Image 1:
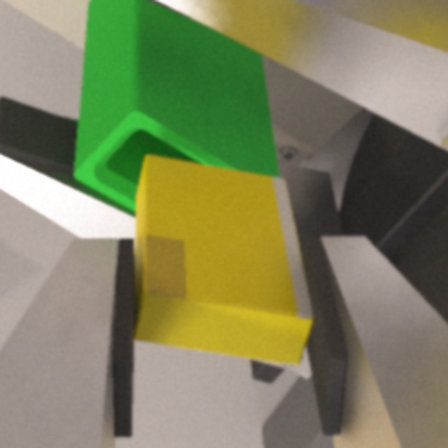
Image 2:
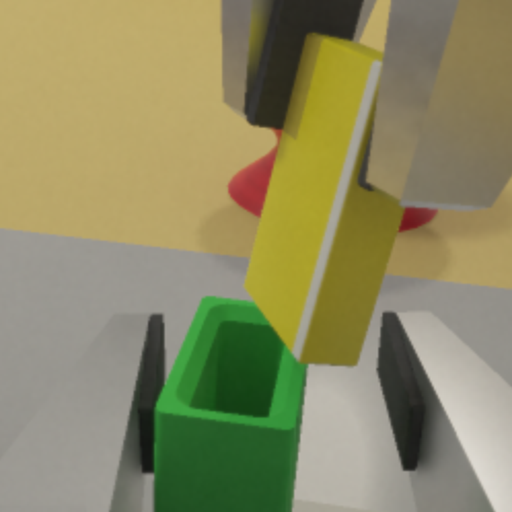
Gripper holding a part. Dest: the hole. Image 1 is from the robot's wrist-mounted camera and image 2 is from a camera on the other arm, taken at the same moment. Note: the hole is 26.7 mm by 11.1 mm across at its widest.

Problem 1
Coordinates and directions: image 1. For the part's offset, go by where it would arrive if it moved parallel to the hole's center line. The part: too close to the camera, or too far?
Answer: Too close
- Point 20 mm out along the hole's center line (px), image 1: (183, 267)
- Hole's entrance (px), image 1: (180, 187)
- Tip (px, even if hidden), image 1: (210, 188)
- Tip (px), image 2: (295, 325)
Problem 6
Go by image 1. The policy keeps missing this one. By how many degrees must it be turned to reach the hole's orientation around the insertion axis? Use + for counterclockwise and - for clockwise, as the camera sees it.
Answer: -26°
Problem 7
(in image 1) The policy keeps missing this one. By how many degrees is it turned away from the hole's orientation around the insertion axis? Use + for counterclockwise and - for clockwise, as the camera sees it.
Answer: 26°
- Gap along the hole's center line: 6.4 mm
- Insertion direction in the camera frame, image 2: [-0.07, 0.91, 0.41]
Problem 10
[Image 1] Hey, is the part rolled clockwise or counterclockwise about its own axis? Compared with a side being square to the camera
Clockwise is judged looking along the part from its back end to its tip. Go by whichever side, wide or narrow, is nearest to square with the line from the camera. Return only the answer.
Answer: Clockwise
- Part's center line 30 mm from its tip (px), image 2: (350, 125)
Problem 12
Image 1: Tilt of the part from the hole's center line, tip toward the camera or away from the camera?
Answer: Away
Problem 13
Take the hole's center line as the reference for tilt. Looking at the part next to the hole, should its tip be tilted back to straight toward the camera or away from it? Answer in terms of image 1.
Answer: Its tip should be tilted back toward the camera.
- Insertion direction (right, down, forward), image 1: [-0.03, -0.63, 0.77]
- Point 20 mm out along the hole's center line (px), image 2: (252, 231)
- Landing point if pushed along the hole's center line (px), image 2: (291, 363)
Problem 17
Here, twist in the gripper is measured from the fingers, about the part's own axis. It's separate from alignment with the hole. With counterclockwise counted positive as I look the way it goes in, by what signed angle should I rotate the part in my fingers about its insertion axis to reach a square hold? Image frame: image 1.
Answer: 12°
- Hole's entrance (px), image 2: (243, 354)
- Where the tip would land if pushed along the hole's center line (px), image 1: (209, 164)
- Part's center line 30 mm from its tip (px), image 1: (219, 289)
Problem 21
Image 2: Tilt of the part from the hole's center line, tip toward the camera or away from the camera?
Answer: Toward
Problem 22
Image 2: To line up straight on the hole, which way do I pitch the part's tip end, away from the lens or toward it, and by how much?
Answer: Away from the lens, 6°
